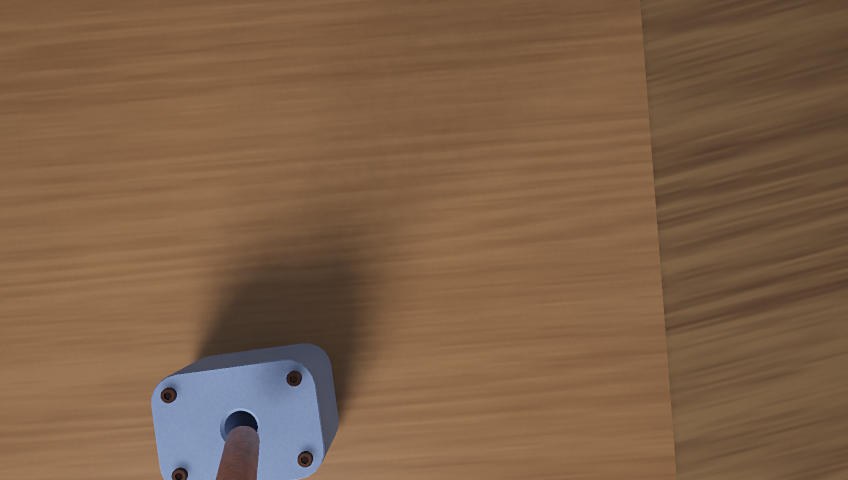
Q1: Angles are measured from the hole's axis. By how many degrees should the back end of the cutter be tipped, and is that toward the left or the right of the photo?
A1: 13°, toward the left.

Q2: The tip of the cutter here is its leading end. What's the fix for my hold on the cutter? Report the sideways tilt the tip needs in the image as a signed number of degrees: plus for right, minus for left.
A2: 13°

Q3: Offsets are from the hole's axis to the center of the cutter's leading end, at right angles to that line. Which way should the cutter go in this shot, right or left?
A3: It should go left.

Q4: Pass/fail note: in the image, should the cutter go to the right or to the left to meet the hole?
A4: To the left

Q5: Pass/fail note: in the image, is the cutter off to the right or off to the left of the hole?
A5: Off to the right
